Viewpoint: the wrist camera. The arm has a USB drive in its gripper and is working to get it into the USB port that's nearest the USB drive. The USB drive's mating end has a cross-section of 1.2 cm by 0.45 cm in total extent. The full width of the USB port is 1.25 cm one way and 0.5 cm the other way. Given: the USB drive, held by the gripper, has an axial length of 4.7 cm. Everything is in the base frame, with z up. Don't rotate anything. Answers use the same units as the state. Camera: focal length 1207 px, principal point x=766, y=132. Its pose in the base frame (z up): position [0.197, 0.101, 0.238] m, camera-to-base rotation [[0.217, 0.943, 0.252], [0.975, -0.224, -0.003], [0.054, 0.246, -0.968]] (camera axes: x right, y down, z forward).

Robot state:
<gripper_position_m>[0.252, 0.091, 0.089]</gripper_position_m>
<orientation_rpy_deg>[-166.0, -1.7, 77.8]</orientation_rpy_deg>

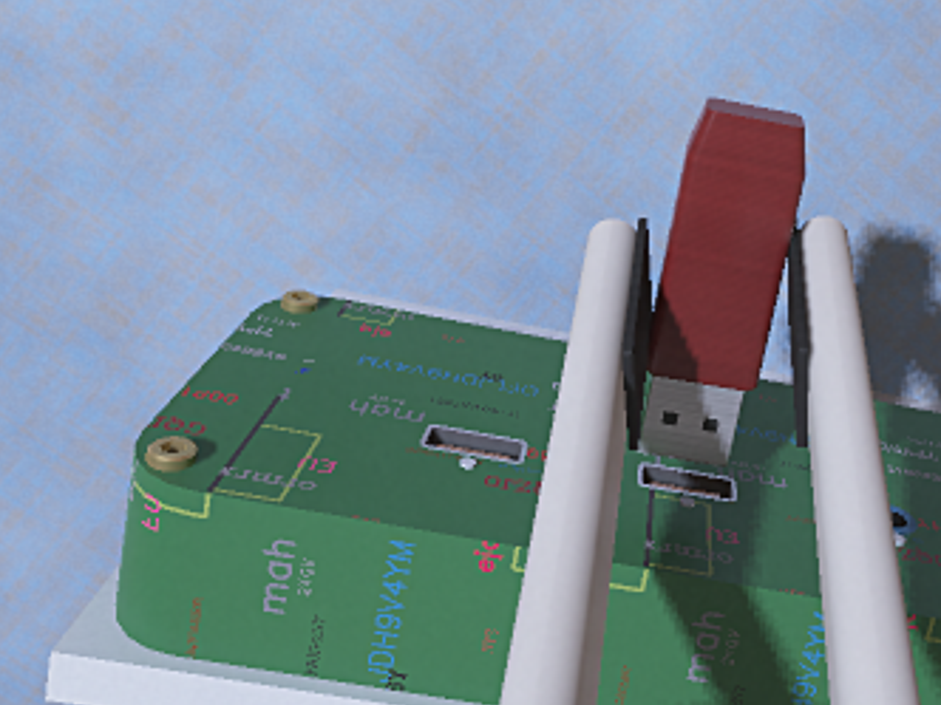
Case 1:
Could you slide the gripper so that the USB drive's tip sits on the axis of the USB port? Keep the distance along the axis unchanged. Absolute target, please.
[0.253, 0.093, 0.085]
